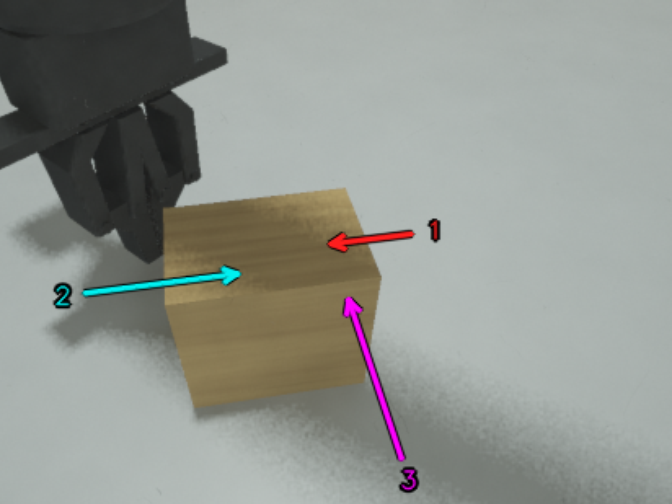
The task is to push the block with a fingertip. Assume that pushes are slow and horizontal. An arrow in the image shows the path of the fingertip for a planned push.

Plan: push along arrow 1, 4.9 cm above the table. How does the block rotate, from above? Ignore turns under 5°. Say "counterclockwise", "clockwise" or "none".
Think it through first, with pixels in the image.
The push goes from (411, 234) to (331, 243).
In the image, it goes mostly left.
The center of mass is at (268, 299). Projected to the push's height, it's at (265, 252).
The push's line passes through the center of mass.
Pushing left, through the center of mass, slides it with almost no turn.
Answer: none
